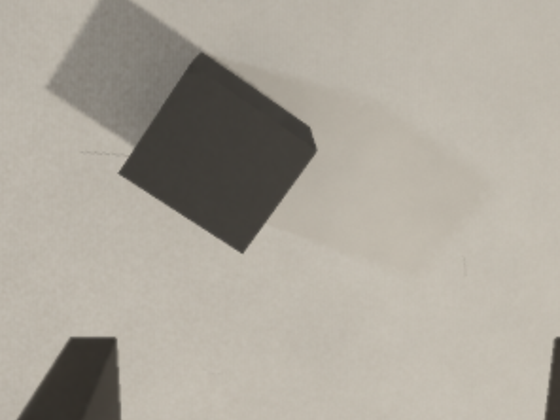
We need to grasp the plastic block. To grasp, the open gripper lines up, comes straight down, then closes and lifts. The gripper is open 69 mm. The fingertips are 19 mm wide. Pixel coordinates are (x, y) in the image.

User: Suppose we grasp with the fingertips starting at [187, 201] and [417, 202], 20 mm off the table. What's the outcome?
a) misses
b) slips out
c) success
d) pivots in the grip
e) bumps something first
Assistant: e
